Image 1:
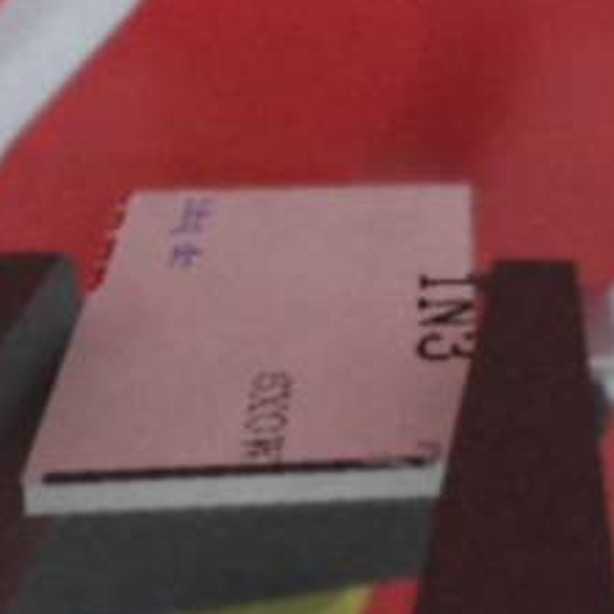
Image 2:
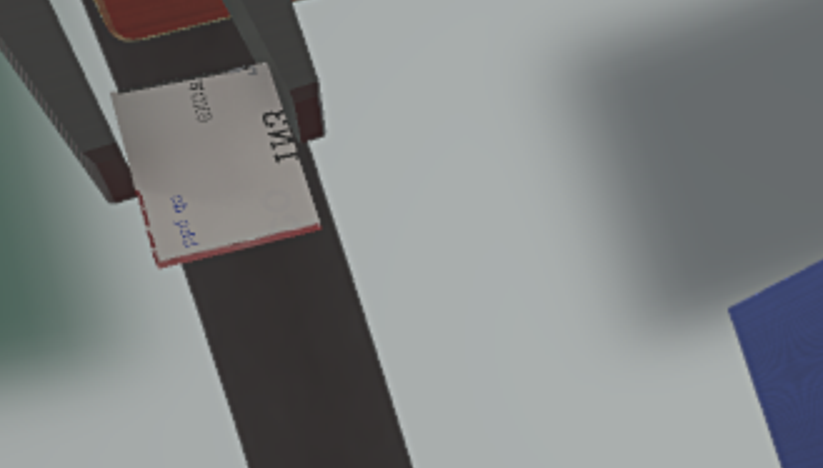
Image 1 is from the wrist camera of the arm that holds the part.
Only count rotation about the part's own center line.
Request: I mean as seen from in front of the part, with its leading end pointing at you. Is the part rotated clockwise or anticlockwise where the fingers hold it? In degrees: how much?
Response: Anticlockwise, 2°
